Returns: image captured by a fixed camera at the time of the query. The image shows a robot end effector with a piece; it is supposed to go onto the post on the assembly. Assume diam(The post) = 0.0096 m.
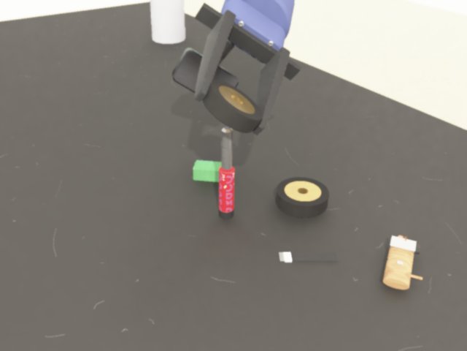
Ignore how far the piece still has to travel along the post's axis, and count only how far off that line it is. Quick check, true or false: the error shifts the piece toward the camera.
True
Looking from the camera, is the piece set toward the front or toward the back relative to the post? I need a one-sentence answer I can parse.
It is set toward the front.
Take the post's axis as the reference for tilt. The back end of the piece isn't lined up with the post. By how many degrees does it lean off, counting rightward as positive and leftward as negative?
+32°
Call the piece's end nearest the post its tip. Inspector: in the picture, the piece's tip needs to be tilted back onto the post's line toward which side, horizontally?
Right
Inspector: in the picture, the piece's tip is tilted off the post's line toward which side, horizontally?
Left
